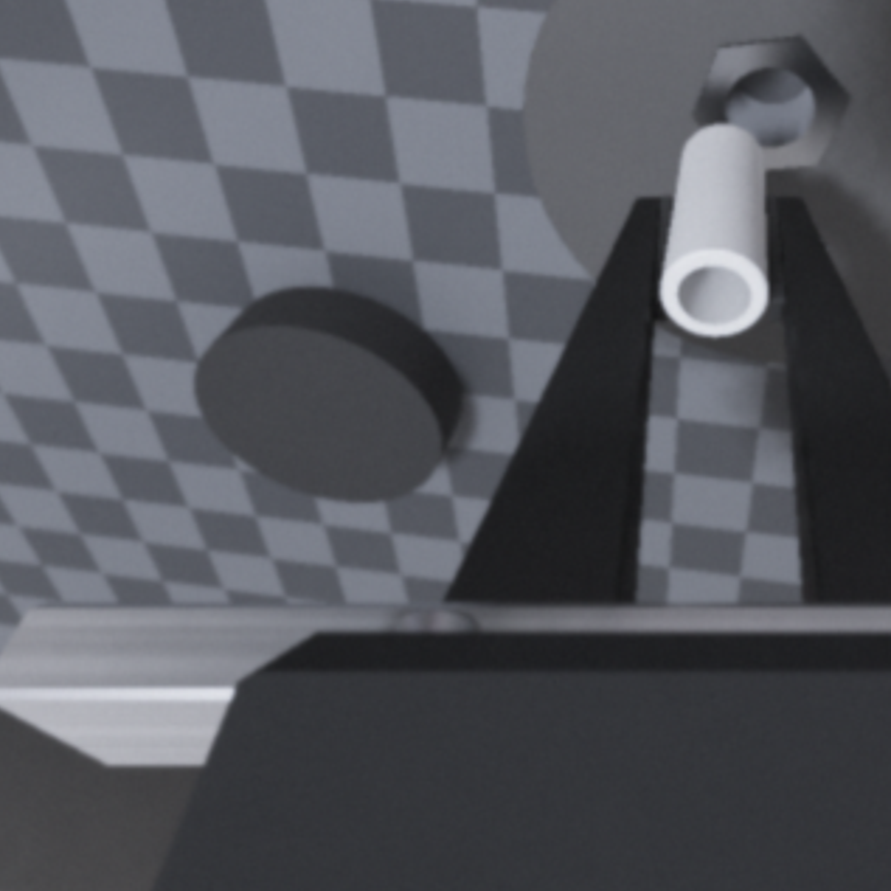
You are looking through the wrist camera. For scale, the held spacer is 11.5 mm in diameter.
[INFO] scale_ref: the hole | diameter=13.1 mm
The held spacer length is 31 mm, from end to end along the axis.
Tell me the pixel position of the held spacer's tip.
[723, 161]
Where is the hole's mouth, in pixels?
[769, 108]
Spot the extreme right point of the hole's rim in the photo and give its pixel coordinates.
[814, 114]
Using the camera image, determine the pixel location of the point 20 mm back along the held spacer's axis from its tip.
[717, 240]
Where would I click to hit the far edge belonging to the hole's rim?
[764, 147]
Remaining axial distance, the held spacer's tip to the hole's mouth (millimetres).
7.7 mm
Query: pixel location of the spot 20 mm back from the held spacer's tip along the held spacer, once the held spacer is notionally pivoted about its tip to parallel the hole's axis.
[708, 244]
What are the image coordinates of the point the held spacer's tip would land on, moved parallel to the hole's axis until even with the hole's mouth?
[727, 135]
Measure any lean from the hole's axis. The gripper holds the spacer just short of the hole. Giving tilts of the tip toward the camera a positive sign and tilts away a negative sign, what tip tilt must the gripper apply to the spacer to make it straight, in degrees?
+2°
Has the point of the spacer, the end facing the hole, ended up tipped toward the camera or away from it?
Away from it
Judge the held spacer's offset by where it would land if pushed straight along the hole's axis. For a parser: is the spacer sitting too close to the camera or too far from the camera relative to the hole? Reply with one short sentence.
It is too far from the camera.
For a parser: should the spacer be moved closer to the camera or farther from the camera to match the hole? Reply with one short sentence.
It should be moved closer to the camera.
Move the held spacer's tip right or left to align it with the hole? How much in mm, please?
5.7 mm right
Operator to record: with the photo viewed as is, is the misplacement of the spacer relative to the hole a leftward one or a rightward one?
Leftward
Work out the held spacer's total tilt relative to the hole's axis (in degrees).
4
